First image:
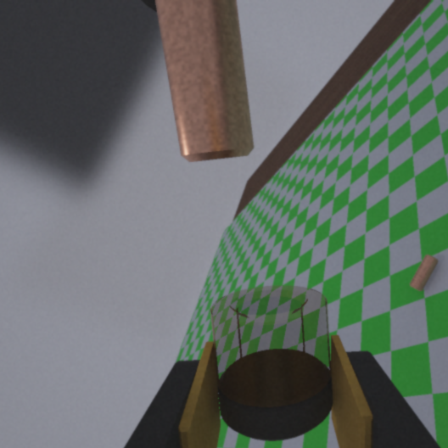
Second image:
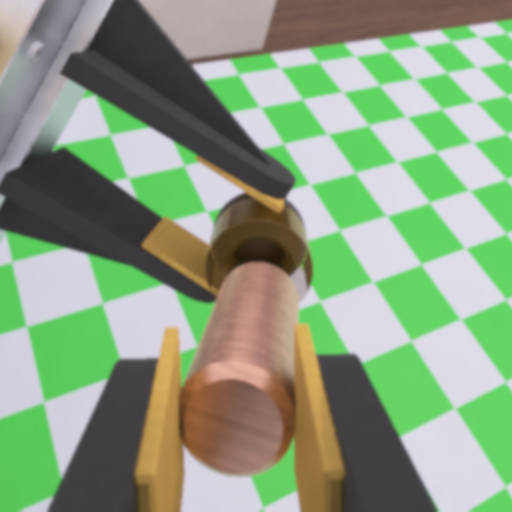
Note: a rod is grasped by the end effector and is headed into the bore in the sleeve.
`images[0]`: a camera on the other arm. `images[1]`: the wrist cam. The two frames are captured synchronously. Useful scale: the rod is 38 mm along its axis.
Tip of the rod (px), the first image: (219, 159)
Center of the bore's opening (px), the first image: (268, 300)
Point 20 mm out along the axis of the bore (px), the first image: (261, 208)
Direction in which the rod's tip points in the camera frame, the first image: [0.11, 0.97, 0.22]
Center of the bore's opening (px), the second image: (258, 271)
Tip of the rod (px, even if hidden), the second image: (259, 298)
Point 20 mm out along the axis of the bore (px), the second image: (258, 314)
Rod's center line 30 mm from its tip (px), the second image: (240, 388)
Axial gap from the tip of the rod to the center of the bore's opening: 30.4 mm
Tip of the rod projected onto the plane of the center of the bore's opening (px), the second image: (259, 235)
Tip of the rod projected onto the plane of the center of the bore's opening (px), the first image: (232, 310)

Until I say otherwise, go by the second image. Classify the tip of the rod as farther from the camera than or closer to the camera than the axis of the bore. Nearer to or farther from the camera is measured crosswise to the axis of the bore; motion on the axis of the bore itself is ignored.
Closer

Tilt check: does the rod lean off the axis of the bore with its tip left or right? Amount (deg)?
Right, 4°

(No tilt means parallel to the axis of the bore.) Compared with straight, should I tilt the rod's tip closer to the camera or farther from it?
Closer to the camera.

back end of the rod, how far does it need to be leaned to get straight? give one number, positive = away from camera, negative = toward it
+5°
